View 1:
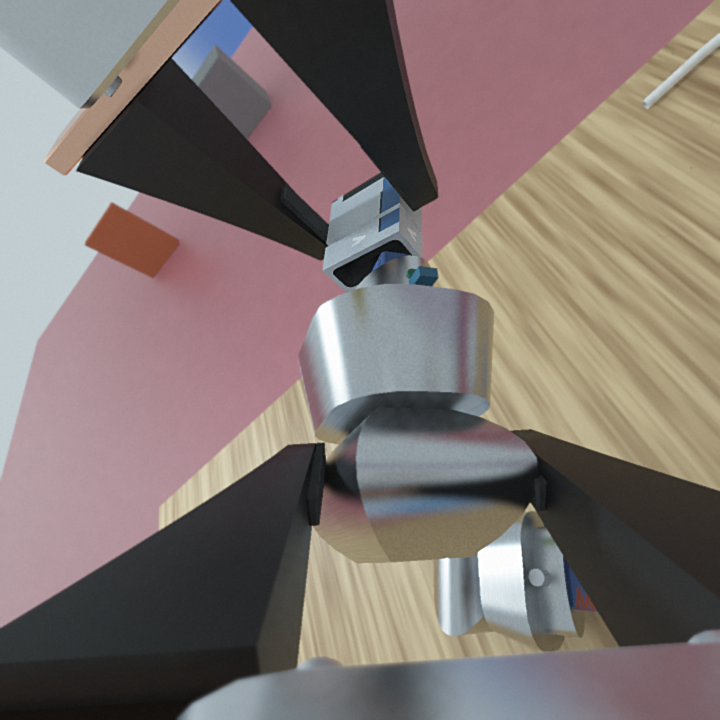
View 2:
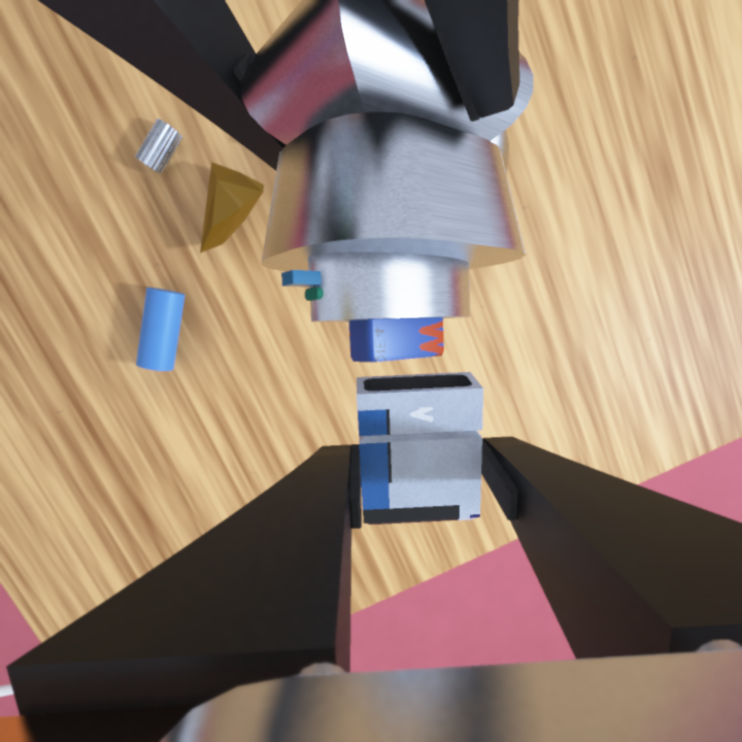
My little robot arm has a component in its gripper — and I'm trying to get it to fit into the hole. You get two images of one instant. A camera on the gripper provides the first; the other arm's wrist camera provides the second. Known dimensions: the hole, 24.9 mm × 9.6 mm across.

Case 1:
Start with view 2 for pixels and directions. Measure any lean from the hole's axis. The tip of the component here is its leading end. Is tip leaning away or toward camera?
toward
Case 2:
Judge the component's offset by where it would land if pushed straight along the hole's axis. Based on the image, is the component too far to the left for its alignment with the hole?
Yes
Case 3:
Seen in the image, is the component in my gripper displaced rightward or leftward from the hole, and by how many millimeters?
Leftward, 4 mm
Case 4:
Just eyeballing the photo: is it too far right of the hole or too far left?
It's too far left.
